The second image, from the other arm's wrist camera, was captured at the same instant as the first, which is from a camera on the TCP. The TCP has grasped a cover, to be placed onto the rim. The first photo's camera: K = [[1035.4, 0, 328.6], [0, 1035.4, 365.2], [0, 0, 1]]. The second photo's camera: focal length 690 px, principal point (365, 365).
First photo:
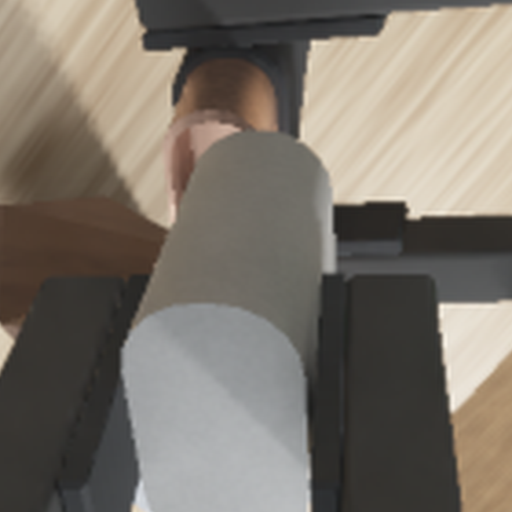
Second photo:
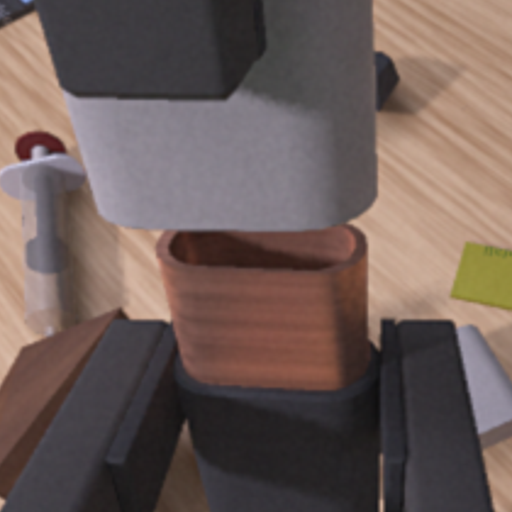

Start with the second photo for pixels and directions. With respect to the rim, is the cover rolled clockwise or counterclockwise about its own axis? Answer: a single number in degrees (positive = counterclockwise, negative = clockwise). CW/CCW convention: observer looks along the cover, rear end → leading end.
0
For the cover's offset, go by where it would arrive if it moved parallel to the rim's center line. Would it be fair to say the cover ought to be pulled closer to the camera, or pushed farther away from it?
pushed
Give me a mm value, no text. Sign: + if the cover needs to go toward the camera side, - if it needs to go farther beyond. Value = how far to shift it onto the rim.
-6.4
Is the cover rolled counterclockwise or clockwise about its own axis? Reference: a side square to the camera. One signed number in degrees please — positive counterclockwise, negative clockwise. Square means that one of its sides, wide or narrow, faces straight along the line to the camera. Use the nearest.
-18
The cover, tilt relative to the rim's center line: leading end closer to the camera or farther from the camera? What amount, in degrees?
3° closer
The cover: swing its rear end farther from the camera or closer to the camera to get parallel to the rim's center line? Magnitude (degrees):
3° closer
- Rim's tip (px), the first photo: (219, 209)
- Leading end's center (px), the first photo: (266, 246)
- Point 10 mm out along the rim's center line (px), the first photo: (210, 247)
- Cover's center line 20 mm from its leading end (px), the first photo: (242, 344)
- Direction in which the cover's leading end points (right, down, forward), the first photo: [0.07, -0.60, 0.79]
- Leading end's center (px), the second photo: (239, 196)
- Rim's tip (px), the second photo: (261, 243)
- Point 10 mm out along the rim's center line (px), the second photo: (251, 167)
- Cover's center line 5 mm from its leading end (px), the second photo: (231, 150)
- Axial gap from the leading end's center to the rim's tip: 9.9 mm
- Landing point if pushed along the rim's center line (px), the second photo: (250, 273)
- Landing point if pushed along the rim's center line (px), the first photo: (271, 208)
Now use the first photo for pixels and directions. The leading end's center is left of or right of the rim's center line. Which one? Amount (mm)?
6.5 mm right
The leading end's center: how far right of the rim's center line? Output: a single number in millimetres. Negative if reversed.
+6.5
